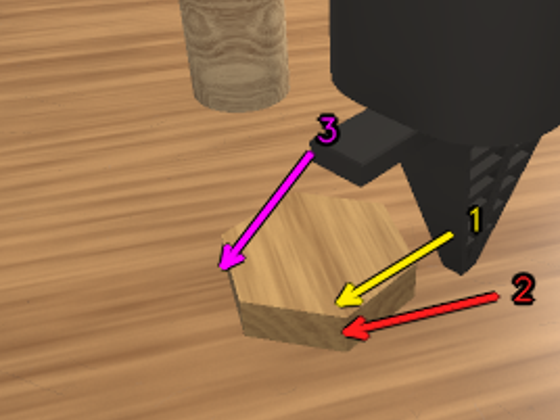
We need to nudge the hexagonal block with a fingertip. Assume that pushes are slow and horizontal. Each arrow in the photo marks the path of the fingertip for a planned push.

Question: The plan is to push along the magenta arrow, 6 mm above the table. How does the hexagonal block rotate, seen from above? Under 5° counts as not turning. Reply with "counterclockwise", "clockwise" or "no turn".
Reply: counterclockwise

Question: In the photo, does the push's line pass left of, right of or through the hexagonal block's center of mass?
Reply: Left of it

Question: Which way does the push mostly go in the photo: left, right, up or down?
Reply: down

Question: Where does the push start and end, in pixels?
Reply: From (310, 154) to (224, 265)
